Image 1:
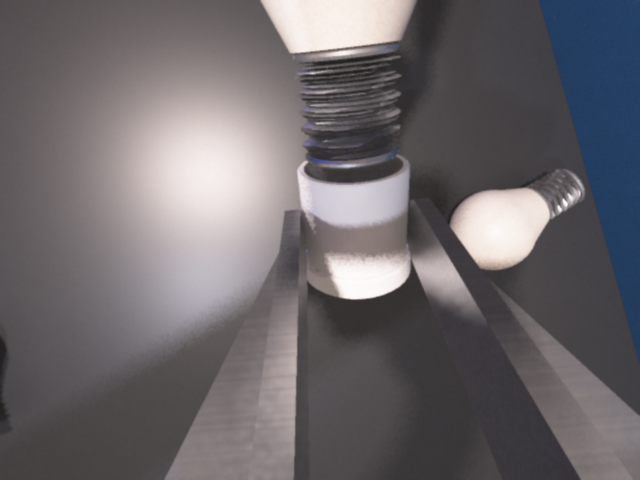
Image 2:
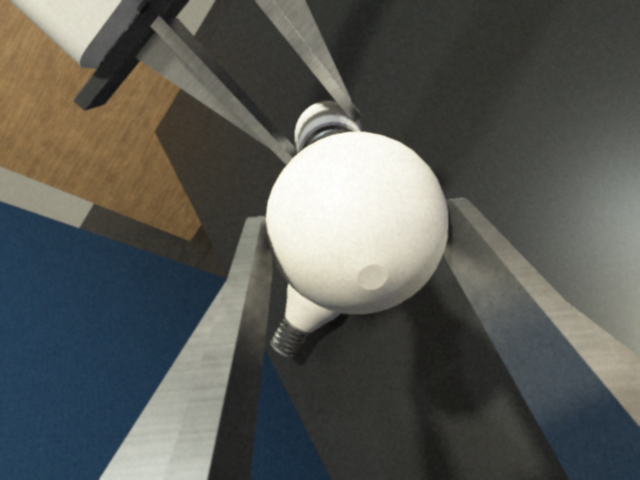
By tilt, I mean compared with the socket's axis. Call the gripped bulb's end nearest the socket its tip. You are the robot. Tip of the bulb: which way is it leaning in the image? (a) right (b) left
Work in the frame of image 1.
a
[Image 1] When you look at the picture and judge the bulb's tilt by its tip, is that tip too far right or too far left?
The tip is too far right.
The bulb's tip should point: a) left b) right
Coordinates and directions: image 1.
a
